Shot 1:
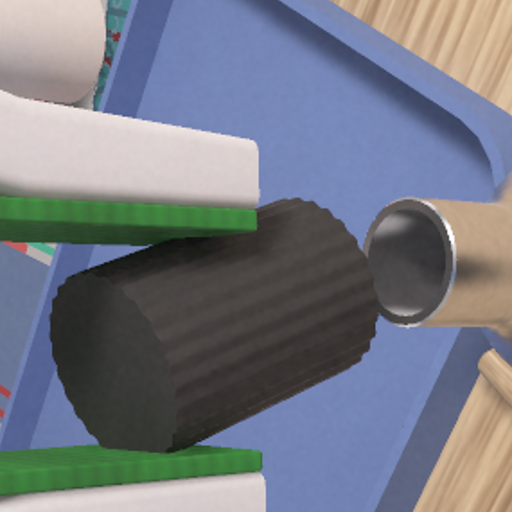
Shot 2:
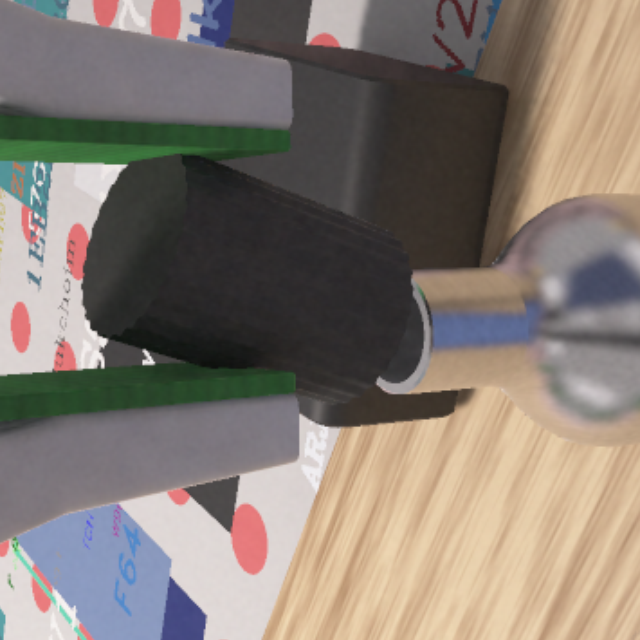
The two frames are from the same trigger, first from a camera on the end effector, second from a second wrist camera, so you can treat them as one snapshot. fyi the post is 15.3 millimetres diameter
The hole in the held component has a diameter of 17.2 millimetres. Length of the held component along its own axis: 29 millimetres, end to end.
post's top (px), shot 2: (392, 332)
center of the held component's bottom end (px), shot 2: (352, 314)
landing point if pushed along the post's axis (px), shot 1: (371, 287)
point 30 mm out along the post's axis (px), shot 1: (204, 255)
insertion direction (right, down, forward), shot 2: [0.84, -0.03, 0.55]
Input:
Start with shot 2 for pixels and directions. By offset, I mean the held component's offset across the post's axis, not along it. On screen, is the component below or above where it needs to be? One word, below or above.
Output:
above
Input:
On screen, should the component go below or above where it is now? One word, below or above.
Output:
below
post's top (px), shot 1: (405, 262)
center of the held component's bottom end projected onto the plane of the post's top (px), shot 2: (420, 311)
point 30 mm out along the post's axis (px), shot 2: (175, 345)
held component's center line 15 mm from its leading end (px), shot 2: (245, 278)
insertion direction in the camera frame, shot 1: [0.76, -0.03, 0.65]
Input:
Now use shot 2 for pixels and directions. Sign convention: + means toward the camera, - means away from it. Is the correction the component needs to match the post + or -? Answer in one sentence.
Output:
The correction is -.
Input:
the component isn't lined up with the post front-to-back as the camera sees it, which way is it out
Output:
forward, toward the camera
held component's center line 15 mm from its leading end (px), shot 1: (214, 326)
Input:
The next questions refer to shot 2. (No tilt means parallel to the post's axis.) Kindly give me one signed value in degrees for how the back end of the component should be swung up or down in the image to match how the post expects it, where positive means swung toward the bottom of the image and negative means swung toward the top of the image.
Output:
+18°
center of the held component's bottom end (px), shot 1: (310, 286)
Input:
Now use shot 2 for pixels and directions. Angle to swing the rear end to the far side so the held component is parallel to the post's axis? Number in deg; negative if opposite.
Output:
1
